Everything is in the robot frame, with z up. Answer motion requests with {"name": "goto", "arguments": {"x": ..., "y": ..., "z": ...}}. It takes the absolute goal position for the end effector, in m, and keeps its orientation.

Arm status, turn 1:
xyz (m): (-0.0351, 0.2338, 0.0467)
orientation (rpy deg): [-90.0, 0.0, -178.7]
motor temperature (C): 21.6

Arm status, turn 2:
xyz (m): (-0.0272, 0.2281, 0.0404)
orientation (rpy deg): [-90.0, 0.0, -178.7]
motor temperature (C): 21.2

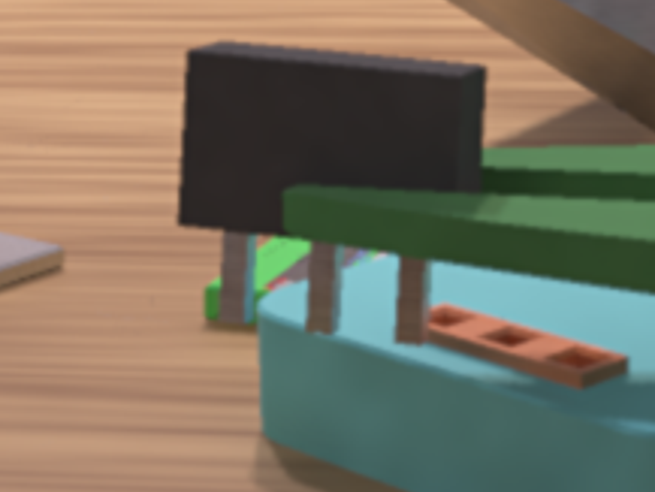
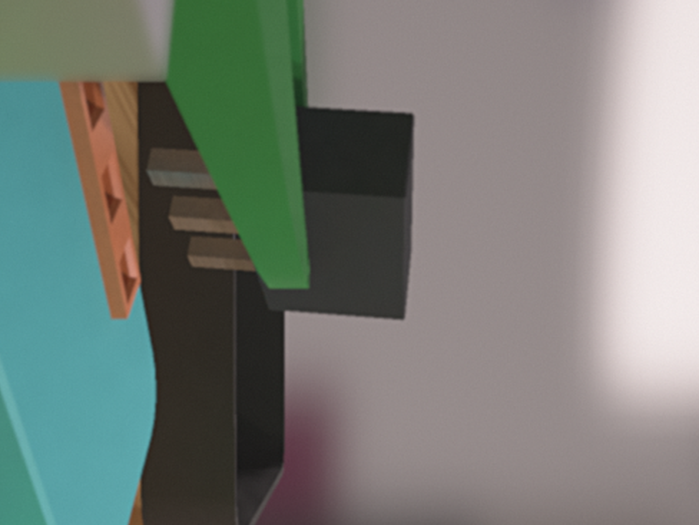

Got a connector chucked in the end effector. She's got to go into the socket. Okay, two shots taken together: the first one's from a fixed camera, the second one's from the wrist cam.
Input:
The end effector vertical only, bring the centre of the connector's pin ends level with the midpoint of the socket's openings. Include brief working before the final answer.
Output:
Now at (-0.0272, 0.2281, 0.0404)
Move by (0.0000, 0.0000, -0.0024)
x: -0.0272 + 0.0000 = -0.0272
y: 0.2281 + 0.0000 = 0.2281
z: 0.0404 - 0.0024 = 0.0380
Answer: {"name": "goto", "arguments": {"x": -0.0272, "y": 0.2281, "z": 0.0380}}
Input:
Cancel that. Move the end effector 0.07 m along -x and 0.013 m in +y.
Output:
{"name": "goto", "arguments": {"x": -0.0972, "y": 0.2411, "z": 0.0404}}
